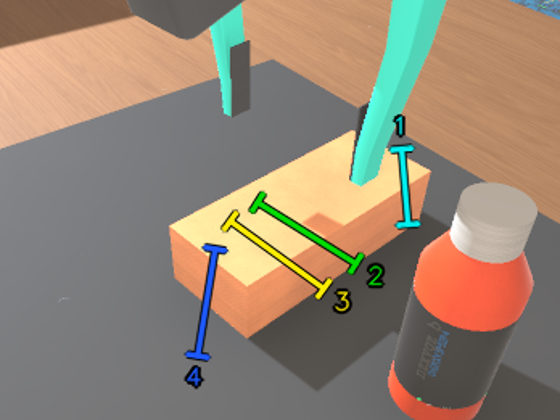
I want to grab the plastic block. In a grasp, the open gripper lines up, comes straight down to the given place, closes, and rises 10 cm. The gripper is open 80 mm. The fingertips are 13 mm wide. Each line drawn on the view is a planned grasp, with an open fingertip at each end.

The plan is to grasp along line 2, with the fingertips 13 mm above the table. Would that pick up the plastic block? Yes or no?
Yes
